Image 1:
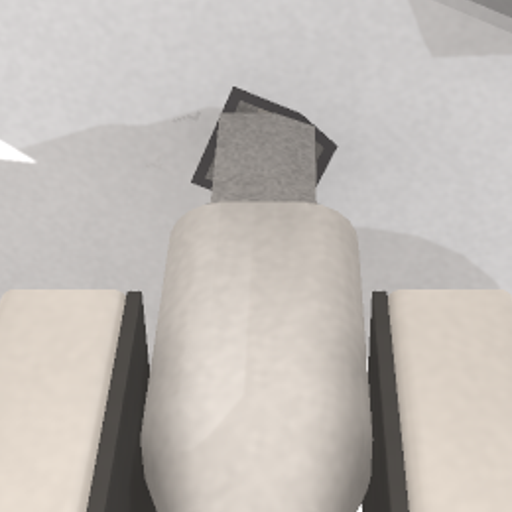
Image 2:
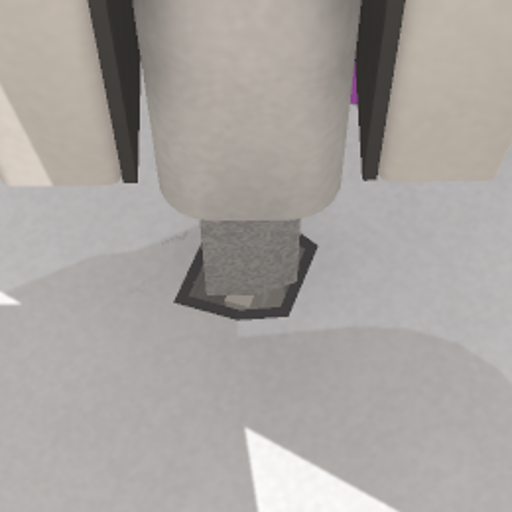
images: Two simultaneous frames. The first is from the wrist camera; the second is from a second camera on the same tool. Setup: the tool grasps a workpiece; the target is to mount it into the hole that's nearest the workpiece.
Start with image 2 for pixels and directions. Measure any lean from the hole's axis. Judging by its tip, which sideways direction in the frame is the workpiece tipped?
Left

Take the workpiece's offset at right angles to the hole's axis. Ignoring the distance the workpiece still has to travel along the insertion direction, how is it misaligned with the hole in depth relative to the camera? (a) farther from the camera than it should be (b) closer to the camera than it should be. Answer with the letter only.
a

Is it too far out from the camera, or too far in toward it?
Too far out from the camera, 0.7 mm.

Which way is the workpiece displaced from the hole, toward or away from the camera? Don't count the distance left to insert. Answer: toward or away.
away

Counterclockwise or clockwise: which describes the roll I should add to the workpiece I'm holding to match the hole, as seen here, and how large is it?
Clockwise, 22°.

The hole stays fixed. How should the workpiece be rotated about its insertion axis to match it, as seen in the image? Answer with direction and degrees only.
clockwise 22 degrees

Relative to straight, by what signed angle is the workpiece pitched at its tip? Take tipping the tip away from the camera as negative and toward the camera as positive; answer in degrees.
-3°

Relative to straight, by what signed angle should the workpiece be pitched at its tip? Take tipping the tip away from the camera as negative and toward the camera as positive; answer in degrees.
+3°
